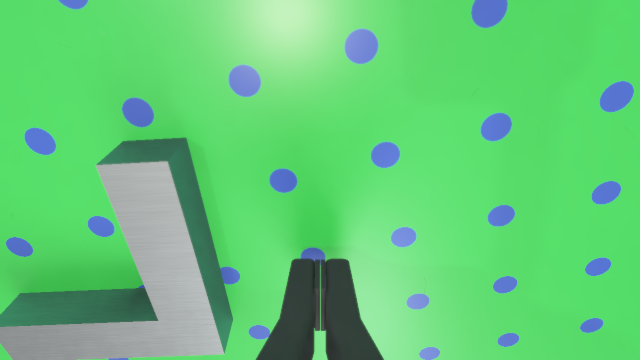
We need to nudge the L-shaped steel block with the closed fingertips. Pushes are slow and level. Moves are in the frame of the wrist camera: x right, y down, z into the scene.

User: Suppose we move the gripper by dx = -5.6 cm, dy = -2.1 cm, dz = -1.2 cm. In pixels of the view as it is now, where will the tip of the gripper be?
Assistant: (155, 227)

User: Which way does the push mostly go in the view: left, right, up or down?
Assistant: left

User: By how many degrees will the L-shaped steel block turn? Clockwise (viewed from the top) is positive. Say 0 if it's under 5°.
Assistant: -23
